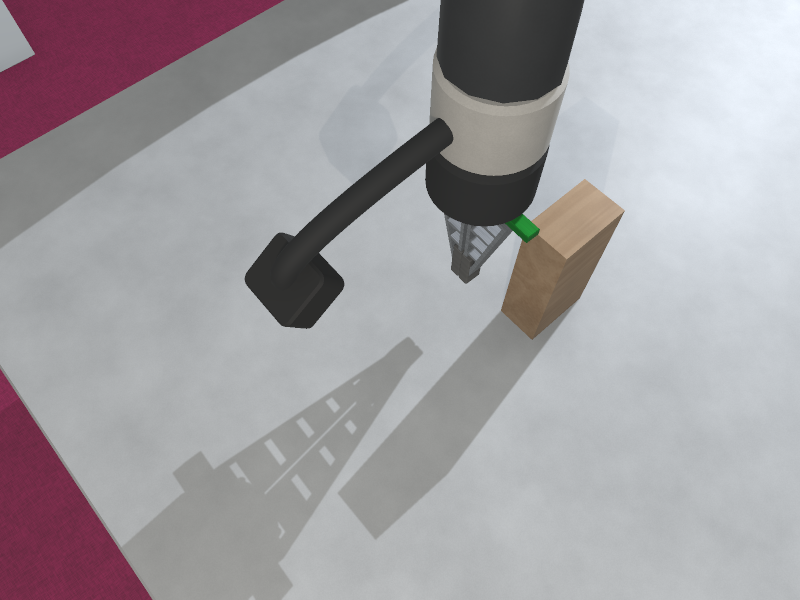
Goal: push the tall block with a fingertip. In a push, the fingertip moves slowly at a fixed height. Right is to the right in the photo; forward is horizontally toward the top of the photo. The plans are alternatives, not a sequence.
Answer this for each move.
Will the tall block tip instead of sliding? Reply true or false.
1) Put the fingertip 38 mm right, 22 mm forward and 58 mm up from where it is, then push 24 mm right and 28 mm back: true
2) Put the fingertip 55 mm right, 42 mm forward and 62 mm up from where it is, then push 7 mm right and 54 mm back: true
